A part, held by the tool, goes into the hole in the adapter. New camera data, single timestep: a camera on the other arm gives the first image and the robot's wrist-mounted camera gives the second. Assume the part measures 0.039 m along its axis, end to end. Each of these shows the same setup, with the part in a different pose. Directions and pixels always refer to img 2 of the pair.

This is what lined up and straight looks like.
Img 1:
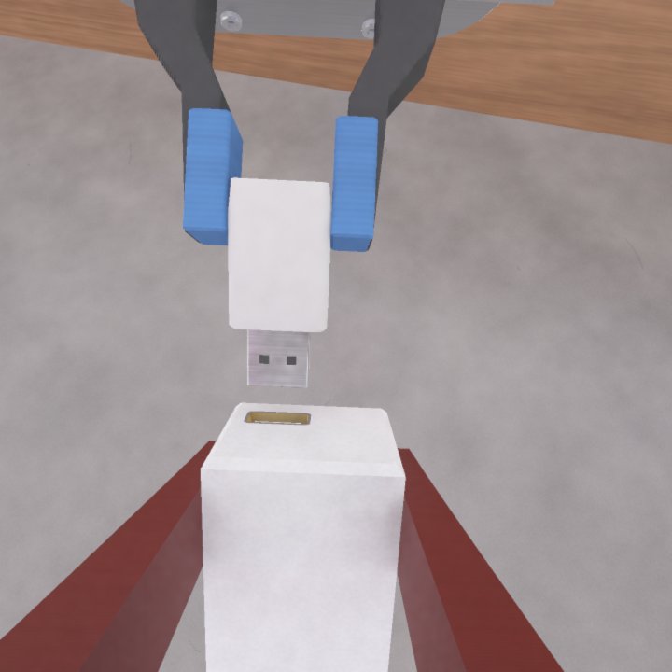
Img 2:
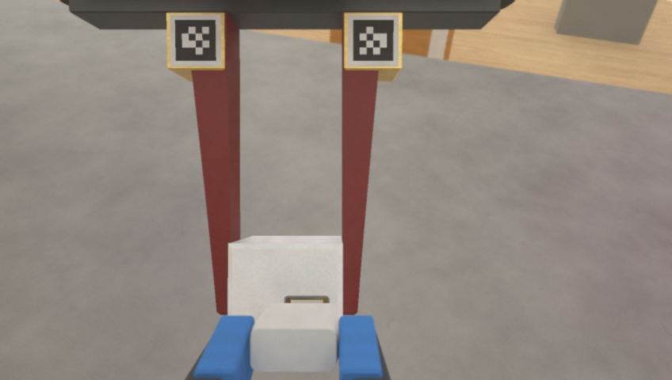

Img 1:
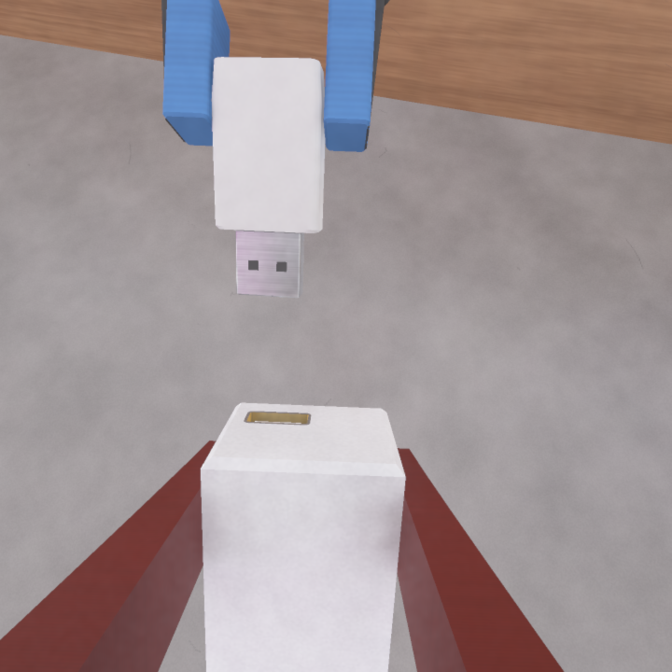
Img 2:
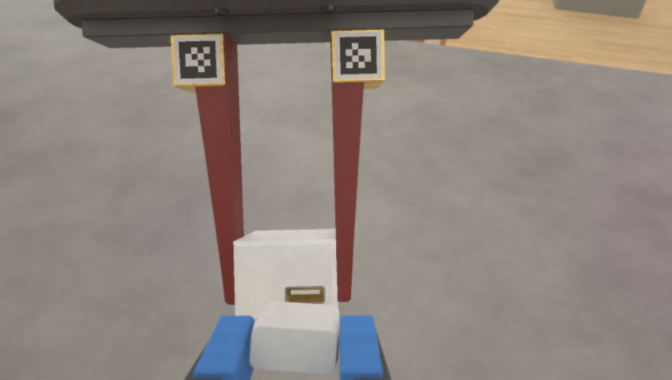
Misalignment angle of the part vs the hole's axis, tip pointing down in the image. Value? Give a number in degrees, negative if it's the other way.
2
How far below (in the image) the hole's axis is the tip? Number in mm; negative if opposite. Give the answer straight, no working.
-0.9
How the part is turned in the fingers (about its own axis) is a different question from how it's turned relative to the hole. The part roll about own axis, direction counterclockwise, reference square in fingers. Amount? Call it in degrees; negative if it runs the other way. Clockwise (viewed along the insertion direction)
-4
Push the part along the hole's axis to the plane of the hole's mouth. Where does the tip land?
(310, 292)

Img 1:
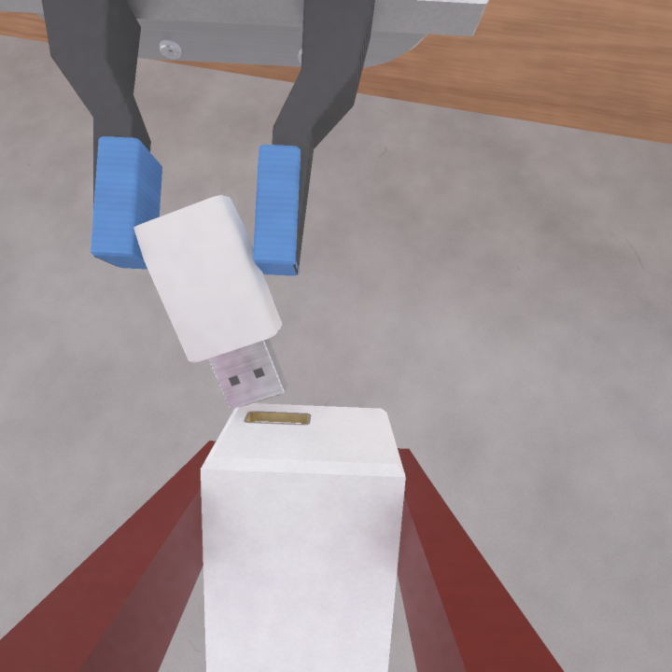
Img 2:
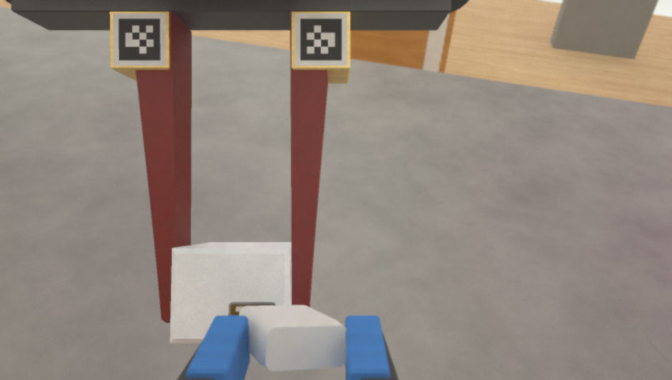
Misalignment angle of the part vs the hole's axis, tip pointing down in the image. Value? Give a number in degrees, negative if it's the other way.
0
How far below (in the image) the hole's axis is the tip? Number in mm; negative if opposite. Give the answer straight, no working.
0.0
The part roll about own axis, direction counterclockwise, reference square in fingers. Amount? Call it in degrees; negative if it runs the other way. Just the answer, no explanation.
-3
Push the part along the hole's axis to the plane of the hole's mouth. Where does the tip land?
(265, 312)

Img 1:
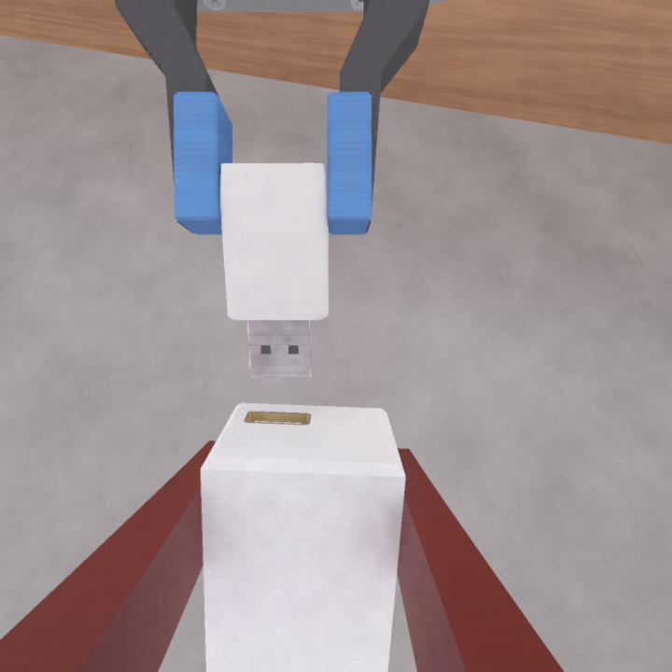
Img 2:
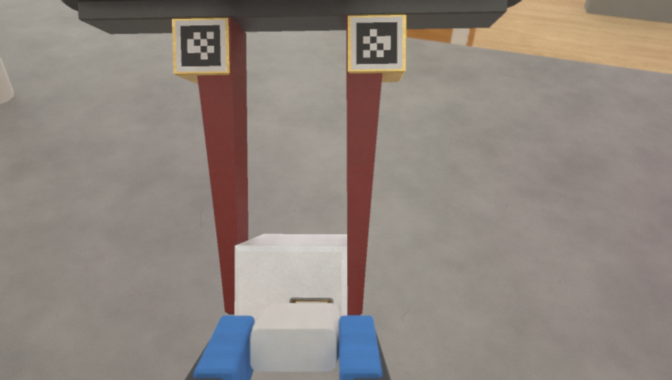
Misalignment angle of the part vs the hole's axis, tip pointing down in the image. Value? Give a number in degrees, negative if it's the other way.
2
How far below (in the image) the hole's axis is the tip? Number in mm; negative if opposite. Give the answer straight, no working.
-1.2
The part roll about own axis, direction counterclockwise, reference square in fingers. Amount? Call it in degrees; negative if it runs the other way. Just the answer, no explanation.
0
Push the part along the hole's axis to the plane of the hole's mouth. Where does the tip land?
(308, 303)

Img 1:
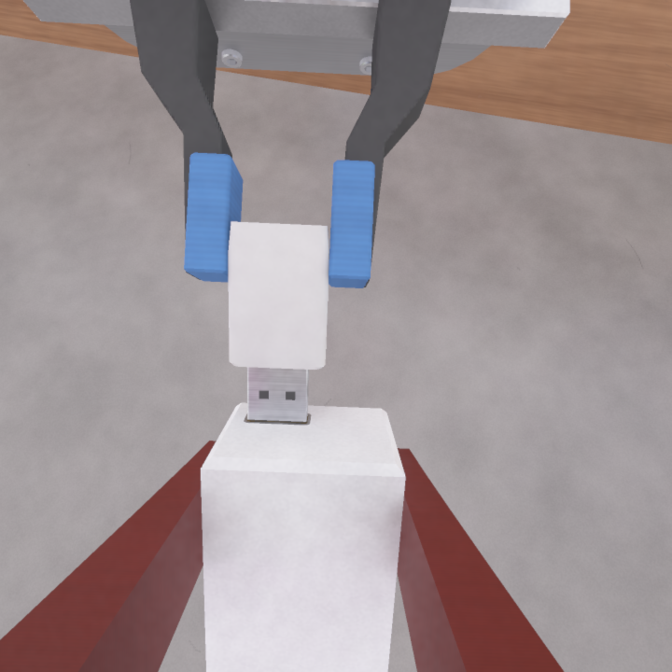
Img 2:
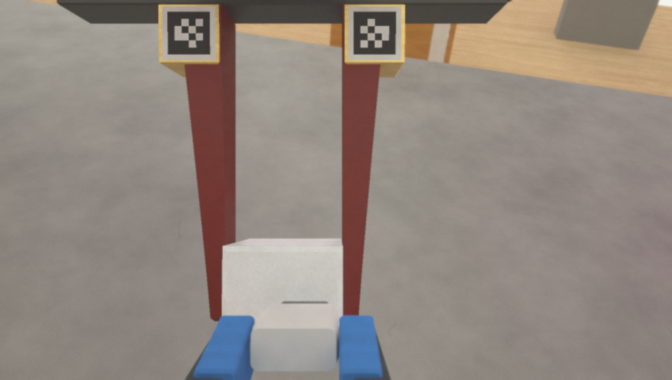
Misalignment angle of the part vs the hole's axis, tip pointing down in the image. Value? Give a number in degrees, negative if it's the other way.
0
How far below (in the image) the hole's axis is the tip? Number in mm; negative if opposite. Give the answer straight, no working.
0.0
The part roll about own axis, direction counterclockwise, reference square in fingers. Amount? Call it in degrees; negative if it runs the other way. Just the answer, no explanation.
0
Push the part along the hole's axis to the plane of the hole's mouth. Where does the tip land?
(304, 311)
